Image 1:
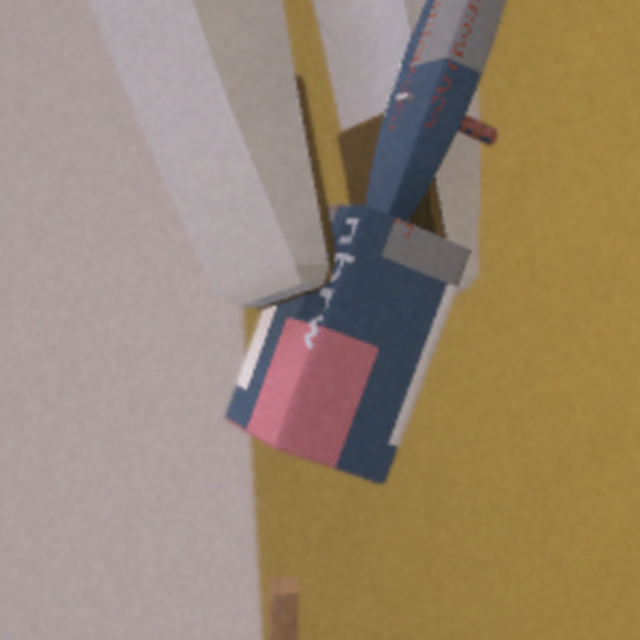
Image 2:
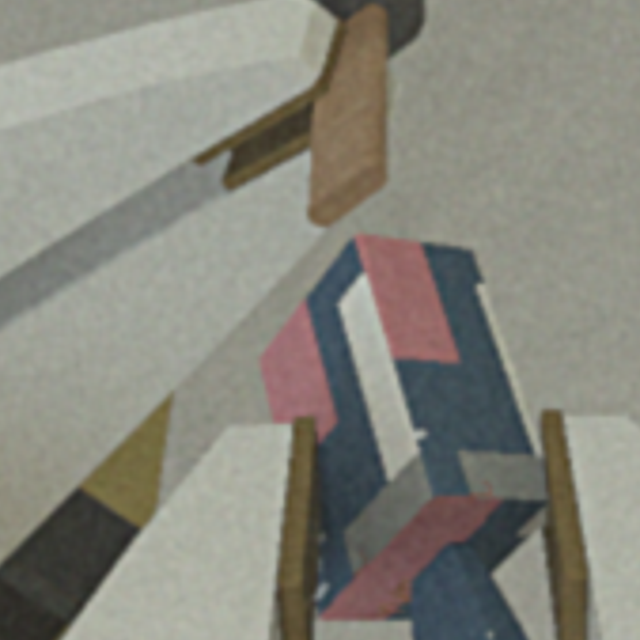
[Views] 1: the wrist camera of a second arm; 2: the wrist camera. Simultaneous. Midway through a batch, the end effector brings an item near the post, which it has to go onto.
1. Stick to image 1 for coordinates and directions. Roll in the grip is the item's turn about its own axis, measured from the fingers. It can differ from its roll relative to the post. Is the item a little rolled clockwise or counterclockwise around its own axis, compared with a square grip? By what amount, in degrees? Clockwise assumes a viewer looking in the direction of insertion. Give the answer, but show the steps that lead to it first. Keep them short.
Across its leading end, its midline runs from (246, 433) to (352, 469)
Square in the fingers, that would run from (264, 441) to (333, 460)
So it's rolled about 32° clockwise
Answer: 32° clockwise
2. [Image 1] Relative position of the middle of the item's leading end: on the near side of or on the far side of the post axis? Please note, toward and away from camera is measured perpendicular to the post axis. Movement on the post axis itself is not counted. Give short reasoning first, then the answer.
Image 1: leading end at (300, 451), post at (283, 585)
Image 2: leading end at (363, 304), post at (347, 197)
Let g be the gap along the axis, d the offset away from image 1's camera, and s the offset to the right in image 1
s ≈ 1.6 mm
In image 1 it looks 12.7 mm out along the axis: 0.98 g + 0.19 d = 12.7
In image 2 it looks 1.6 mm across the axis (right is positive): 0.71 d + 0.7 s = 1.6
Solving: g = 12.8 mm, d = 0.7 mm
Answer: far side
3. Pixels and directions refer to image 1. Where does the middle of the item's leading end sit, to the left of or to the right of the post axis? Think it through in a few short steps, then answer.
Leading end at (300, 451), post at (283, 585)
Gap along the axis ≈ 12.8 mm
Pushed straight on, it lands at (300, 584)
Its miss has a component of 17.0 px right
Scale that way ≈ 10.44 px/mm
Offset = 17.0 / 10.44 = 1.6 mm
Answer: right
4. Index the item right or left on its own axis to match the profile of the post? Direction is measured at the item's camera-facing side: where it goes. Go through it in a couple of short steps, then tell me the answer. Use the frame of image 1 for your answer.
Across its leading end, its midline runs from (246, 433) to (352, 469)
Matched to the post, that would run from (243, 430) to (356, 472)
So it's rolled about 19° right
Answer: left
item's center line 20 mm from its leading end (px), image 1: (372, 252)
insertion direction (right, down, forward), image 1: [0.00, 1.00, 0.08]
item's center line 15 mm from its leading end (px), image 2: (412, 468)
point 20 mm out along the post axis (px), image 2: (342, 360)
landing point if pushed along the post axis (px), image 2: (365, 204)
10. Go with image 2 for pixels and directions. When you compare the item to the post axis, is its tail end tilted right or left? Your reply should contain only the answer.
right
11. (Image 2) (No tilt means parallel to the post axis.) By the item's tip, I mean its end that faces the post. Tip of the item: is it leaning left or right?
Left.
